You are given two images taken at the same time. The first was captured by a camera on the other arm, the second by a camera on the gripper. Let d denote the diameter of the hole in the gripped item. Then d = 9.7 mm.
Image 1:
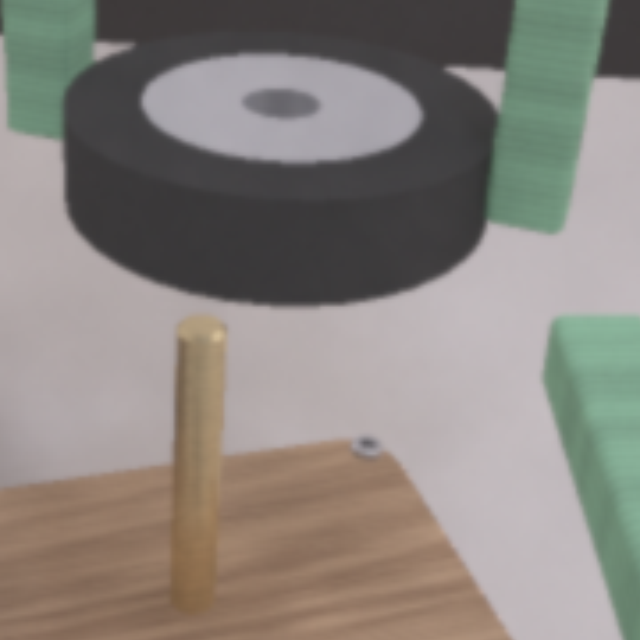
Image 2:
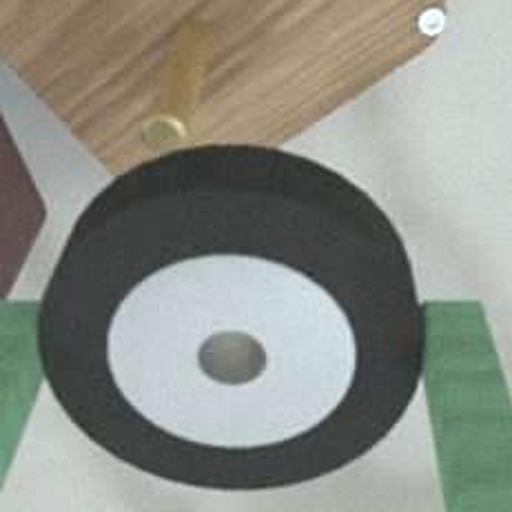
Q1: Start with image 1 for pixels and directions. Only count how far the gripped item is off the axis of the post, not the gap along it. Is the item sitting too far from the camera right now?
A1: No
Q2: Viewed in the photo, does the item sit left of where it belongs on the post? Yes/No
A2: No
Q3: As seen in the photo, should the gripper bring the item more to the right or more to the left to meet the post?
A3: It should bring it more to the left.
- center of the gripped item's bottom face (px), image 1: (275, 202)
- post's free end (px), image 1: (201, 324)
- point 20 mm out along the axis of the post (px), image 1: (206, 204)
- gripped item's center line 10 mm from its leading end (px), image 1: (280, 129)
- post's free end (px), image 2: (162, 137)
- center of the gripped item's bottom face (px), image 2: (238, 301)
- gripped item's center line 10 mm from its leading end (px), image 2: (233, 342)
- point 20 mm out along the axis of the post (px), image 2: (144, 193)
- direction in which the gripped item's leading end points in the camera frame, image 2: [0.00, -0.55, 0.84]
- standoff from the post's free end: 29.3 mm
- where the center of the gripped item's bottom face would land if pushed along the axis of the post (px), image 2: (248, 205)
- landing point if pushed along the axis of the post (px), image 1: (263, 392)
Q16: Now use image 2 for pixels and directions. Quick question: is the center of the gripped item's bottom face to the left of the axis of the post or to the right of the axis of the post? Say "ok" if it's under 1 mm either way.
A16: right
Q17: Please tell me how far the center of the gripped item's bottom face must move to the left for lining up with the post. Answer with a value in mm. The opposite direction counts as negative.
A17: 16.9
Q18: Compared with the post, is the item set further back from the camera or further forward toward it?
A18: Further back
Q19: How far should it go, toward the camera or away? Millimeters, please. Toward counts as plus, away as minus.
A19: +9.5 mm
